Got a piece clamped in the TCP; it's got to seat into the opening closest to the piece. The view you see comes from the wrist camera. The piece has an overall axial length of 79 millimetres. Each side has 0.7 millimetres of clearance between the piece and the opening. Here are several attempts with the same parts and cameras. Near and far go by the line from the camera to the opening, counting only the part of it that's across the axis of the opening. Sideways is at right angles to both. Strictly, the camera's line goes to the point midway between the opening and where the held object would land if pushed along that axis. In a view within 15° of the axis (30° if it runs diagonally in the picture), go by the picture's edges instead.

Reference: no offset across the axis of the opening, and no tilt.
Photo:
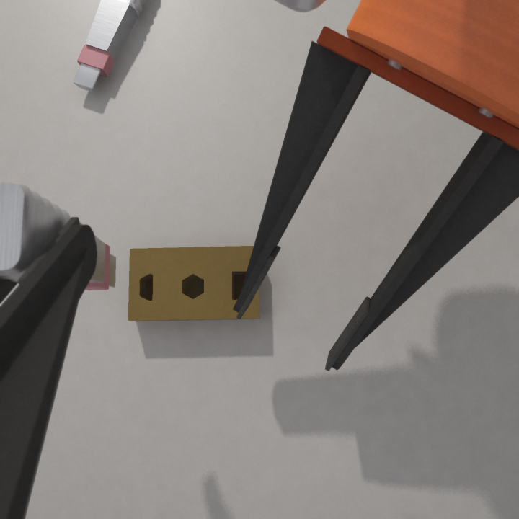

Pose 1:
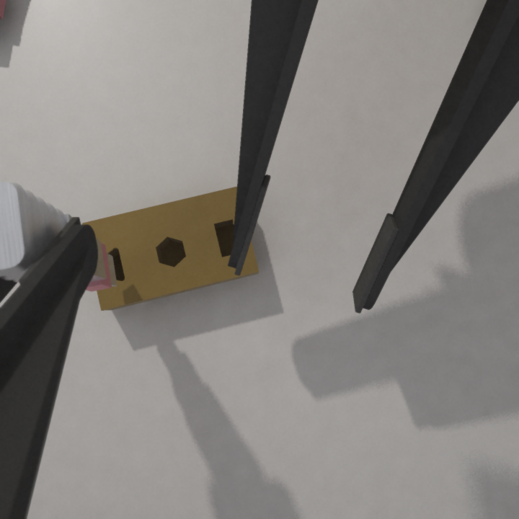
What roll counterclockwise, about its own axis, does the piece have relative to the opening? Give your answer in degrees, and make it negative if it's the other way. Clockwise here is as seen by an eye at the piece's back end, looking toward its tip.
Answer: -3

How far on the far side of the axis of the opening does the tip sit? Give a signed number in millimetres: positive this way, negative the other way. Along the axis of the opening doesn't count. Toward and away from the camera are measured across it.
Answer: -2

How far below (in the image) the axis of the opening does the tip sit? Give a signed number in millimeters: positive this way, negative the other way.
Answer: 3
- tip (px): (108, 272)
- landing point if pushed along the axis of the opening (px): (115, 273)
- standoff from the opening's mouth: 9 mm

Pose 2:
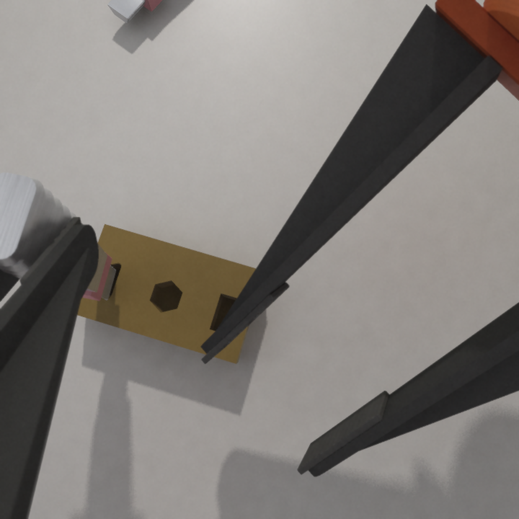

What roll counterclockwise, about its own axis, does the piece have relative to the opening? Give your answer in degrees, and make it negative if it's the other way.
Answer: 6

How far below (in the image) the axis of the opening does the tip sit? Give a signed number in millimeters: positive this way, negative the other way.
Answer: 2
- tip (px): (106, 283)
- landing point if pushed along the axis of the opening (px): (106, 284)
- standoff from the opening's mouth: 1 mm
